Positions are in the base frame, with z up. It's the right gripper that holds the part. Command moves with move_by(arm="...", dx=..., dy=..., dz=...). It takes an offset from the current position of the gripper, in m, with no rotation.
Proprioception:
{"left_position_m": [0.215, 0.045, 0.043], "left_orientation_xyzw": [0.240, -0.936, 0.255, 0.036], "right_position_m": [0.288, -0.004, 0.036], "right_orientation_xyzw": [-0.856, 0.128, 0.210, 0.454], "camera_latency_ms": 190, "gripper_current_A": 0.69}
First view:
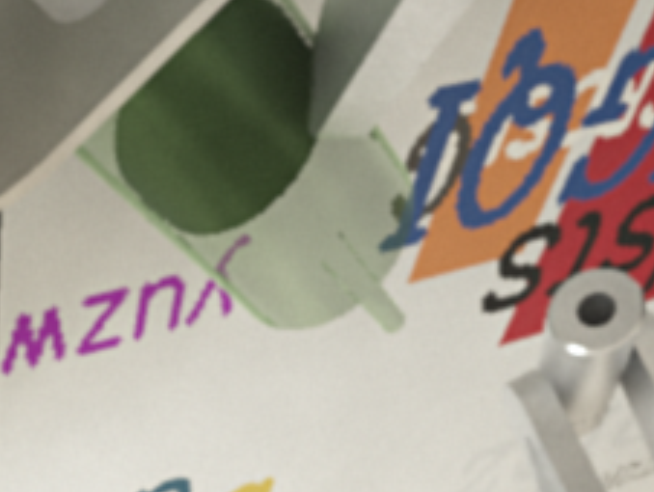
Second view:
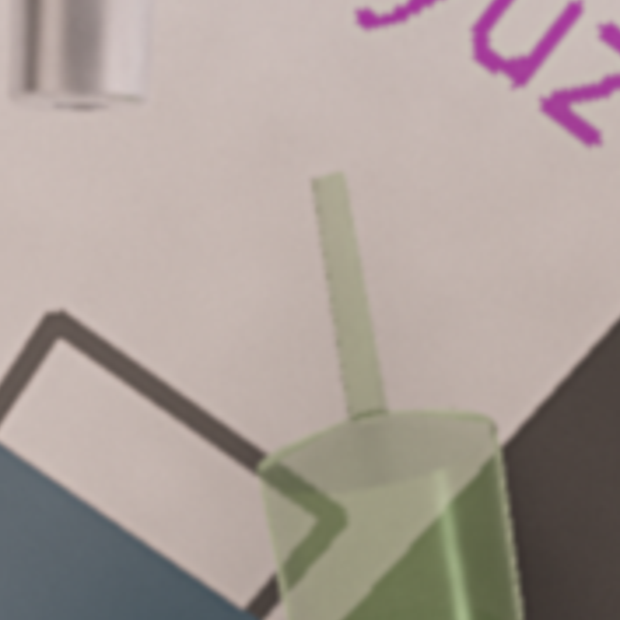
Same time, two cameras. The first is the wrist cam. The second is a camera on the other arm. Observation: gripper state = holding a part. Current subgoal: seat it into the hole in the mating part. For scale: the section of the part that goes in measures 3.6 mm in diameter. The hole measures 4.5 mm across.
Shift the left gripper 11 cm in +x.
move_by(arm="left", dx=0.110, dy=0.000, dz=0.000)
